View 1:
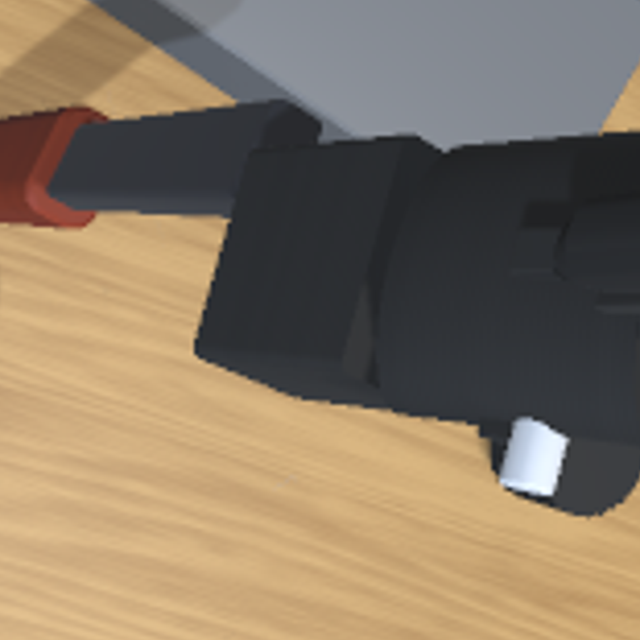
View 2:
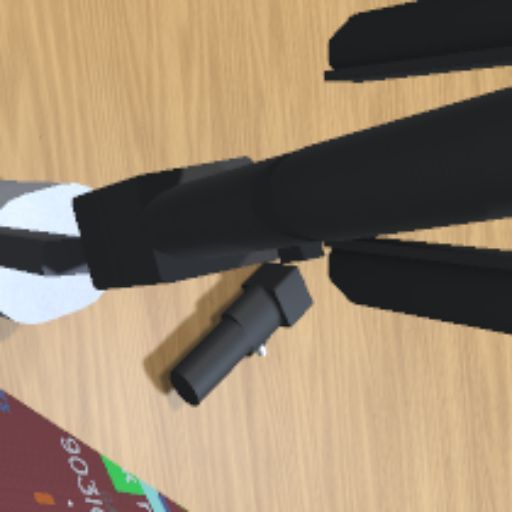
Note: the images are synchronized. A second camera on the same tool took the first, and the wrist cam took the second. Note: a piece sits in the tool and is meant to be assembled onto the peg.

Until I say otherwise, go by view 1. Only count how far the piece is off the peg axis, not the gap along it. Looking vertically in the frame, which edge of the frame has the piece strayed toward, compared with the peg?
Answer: The bottom edge
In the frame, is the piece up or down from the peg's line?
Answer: It's down from the line in the frame.
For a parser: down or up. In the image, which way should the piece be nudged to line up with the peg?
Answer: up
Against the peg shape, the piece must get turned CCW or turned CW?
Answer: CW
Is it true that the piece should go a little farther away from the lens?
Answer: Yes
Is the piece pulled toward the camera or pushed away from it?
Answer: pulled
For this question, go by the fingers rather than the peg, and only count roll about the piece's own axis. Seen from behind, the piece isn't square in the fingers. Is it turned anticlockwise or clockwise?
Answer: anticlockwise
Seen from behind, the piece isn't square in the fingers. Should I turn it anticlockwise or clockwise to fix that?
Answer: clockwise
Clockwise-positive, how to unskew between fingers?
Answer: +8.2°
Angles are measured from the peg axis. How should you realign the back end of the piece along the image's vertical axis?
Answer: Tilt it down
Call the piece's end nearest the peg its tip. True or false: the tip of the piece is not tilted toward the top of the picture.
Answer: True
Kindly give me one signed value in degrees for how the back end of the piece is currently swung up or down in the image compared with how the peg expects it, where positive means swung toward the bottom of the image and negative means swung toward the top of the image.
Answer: -3.4°
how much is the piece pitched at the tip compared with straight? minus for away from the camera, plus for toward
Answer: +15.8°
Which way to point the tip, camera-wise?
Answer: Away from the camera.
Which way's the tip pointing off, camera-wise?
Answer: Toward the camera.
